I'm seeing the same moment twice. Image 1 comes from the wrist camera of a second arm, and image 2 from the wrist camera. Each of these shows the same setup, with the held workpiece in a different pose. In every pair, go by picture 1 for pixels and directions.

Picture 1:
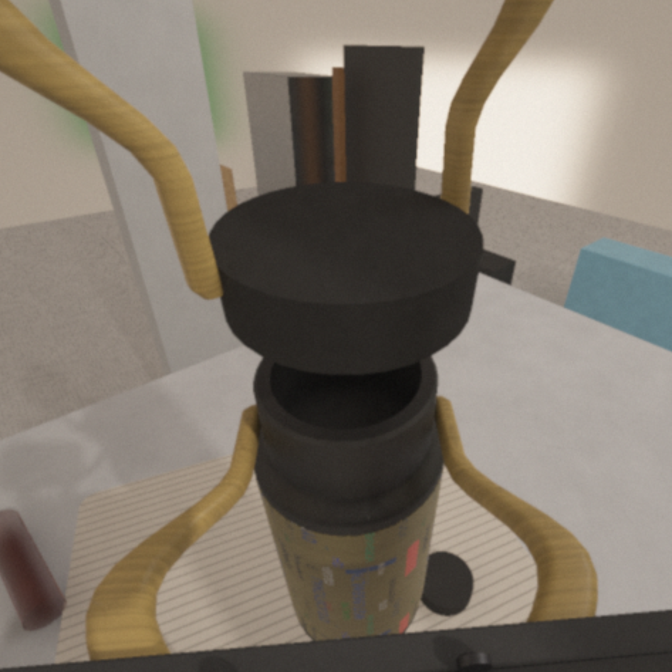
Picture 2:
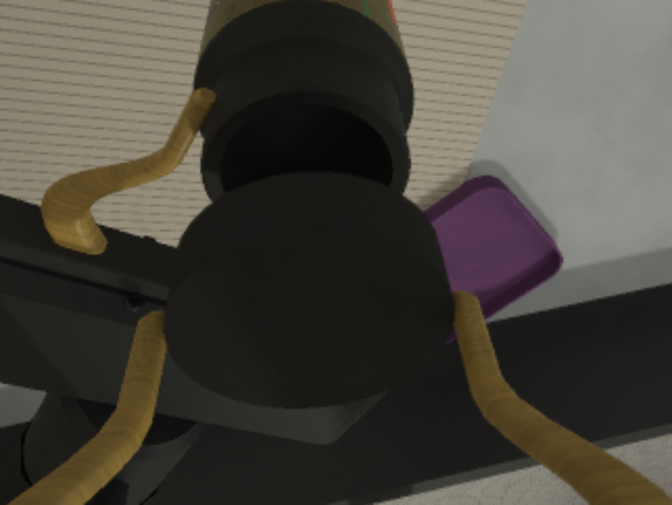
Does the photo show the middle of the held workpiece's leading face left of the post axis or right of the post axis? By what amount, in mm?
right, 1.4 mm
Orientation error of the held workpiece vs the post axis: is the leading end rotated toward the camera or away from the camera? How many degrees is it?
0°
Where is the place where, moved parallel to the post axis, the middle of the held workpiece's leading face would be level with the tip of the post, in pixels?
[353, 377]
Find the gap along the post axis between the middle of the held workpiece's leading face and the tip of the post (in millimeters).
23.2 mm

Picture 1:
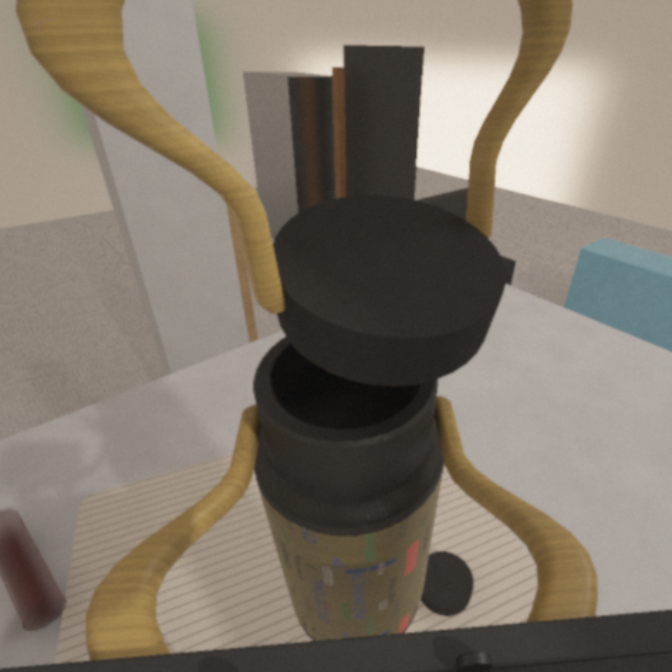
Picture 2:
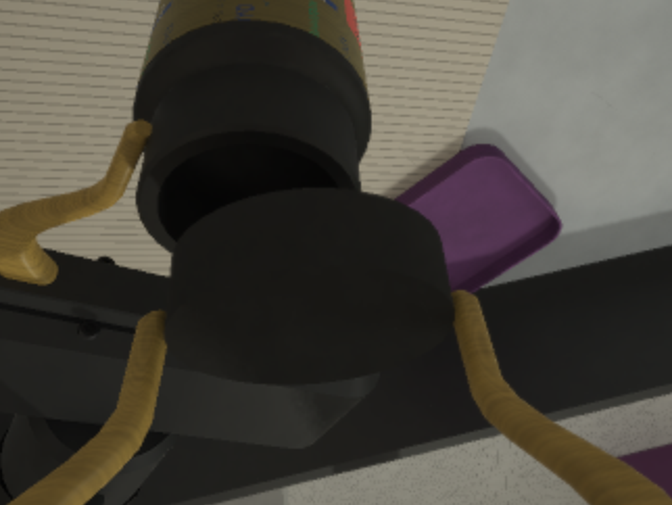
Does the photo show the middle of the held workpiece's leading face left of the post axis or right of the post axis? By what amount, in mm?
right, 8.8 mm
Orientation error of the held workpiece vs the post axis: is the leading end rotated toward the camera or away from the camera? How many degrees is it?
away, 7°
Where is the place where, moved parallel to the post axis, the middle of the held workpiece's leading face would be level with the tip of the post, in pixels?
[383, 351]
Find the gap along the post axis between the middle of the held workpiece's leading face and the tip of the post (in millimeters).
14.5 mm
